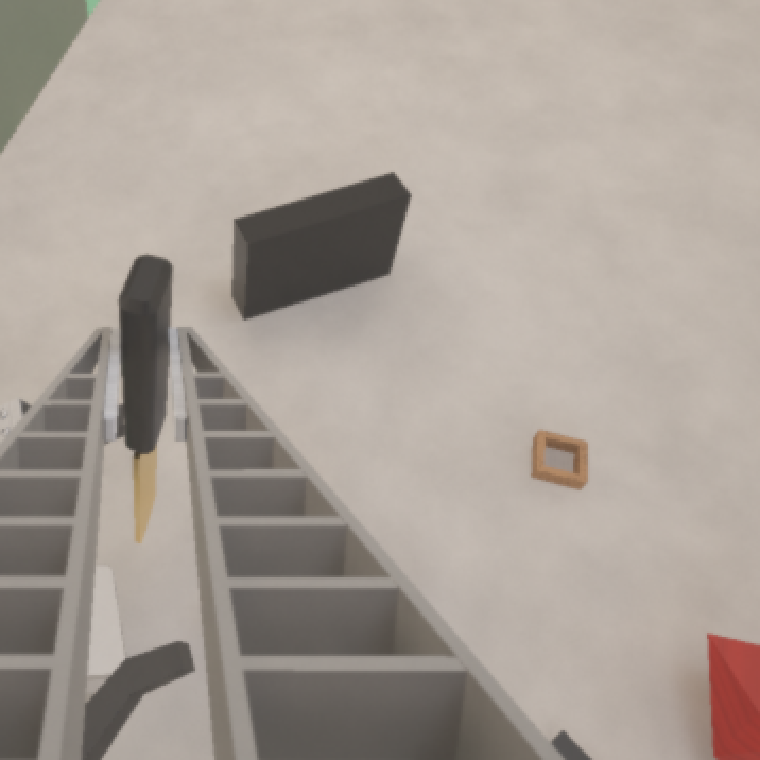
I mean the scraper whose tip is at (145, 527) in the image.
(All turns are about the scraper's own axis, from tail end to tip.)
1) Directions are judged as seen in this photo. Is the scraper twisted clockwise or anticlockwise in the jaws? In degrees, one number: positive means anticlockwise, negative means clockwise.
-18
